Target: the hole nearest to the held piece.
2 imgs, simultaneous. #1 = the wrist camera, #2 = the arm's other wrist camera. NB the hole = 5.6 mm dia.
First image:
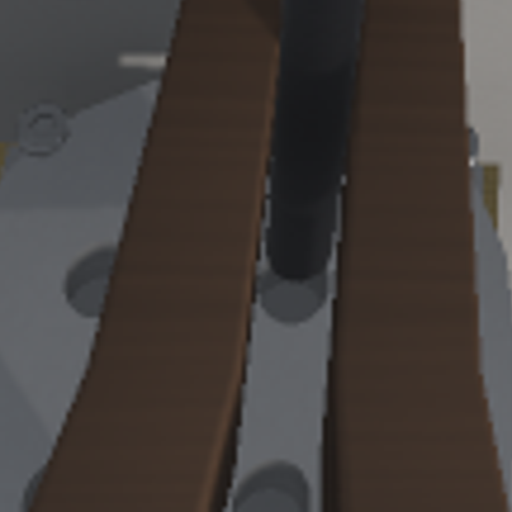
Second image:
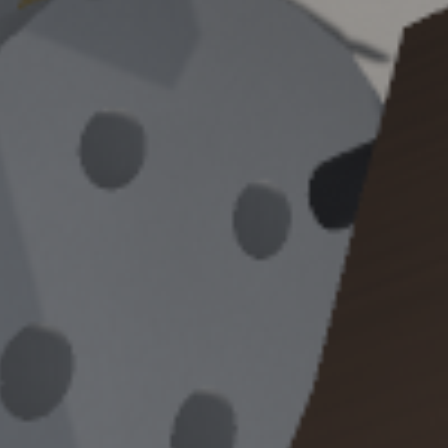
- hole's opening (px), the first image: (293, 284)
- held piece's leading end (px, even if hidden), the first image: (299, 249)
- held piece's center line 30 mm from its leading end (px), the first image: (319, 42)
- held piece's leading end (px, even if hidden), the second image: (328, 197)
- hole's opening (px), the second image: (262, 218)
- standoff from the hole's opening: 7.1 mm
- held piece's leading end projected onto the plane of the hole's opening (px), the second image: (262, 218)
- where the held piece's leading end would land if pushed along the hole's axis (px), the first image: (293, 284)
